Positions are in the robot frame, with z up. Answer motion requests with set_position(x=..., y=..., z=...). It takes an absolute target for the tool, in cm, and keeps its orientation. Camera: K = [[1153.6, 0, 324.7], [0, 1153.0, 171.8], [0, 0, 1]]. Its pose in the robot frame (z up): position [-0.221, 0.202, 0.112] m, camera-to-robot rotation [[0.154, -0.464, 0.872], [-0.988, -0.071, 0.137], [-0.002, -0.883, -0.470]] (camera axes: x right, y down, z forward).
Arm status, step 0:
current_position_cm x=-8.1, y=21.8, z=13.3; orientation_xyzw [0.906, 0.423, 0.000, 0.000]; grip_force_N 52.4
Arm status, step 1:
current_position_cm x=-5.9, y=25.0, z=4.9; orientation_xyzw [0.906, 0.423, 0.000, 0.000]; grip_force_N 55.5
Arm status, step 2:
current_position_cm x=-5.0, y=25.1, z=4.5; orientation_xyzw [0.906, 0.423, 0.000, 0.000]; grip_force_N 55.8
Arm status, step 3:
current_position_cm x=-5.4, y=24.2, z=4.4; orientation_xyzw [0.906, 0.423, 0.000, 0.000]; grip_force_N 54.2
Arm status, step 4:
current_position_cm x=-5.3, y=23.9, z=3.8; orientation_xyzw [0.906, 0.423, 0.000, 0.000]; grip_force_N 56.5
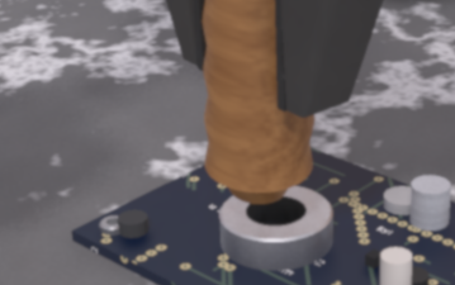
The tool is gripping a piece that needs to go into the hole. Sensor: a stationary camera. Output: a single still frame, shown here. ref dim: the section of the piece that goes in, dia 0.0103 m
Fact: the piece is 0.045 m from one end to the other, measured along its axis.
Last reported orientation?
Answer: [0.906, 0.423, 0.000, 0.000]
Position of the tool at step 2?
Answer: x=-5.0, y=25.1, z=4.5
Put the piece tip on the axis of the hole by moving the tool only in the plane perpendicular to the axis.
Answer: set_position(x=-4.6, y=23.7, z=3.8)
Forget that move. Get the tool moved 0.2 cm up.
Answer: set_position(x=-5.3, y=23.9, z=4.0)
